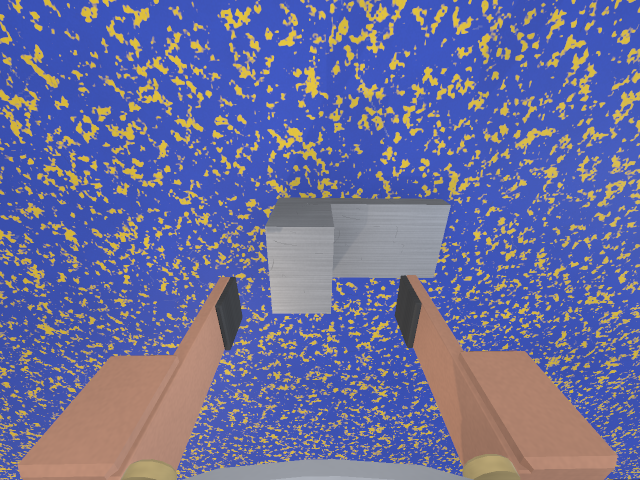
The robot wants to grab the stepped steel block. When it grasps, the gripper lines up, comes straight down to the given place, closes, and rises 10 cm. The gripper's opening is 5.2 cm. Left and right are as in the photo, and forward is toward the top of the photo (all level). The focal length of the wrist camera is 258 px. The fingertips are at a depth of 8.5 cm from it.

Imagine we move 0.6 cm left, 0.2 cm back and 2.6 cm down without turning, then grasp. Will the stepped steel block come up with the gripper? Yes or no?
Yes

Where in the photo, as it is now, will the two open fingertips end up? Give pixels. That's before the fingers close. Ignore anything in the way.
[243, 263] and [365, 261]
